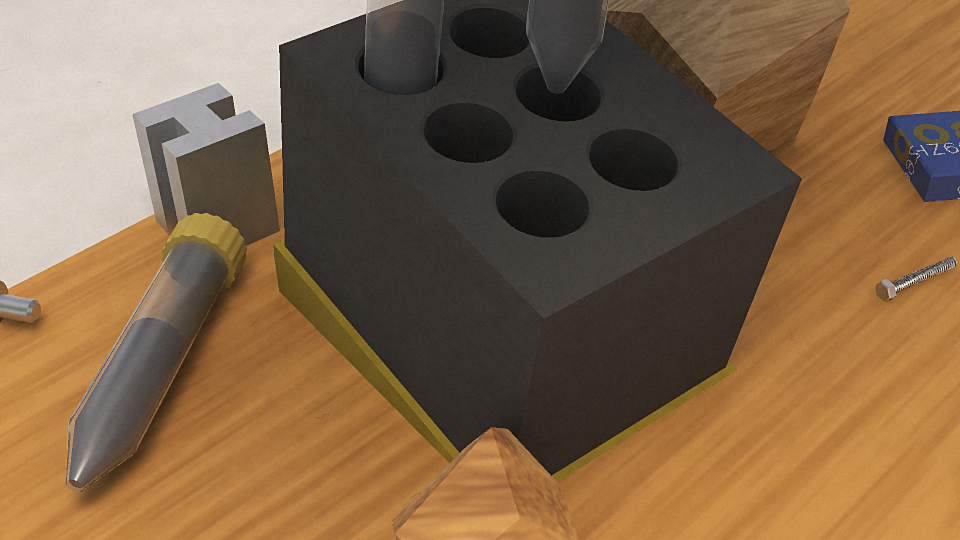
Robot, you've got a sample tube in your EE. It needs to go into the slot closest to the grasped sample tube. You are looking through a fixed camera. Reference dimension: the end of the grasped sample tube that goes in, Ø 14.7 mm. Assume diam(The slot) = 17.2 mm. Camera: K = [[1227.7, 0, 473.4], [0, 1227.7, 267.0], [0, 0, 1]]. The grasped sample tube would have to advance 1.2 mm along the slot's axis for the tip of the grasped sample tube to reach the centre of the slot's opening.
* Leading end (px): (556, 87)
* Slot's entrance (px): (558, 90)
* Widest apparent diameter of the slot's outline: 86 px
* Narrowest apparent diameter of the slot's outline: 54 px
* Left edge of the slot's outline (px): (516, 82)
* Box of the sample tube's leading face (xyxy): [547, 81, 565, 93]
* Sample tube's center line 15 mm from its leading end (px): (565, 25)
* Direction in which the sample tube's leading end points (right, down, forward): [-0.06, 0.68, 0.73]
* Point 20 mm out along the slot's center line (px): (574, 7)
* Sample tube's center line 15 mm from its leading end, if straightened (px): (568, 26)
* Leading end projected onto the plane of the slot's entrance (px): (555, 92)

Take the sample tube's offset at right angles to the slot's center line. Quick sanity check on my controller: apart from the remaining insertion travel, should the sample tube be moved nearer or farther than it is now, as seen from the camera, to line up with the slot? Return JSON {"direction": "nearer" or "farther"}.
{"direction": "farther"}

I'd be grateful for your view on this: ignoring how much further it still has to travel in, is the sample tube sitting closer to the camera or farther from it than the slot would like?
closer

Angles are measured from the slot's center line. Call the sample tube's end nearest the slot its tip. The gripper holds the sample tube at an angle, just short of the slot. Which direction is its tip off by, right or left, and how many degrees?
Right, 2 degrees
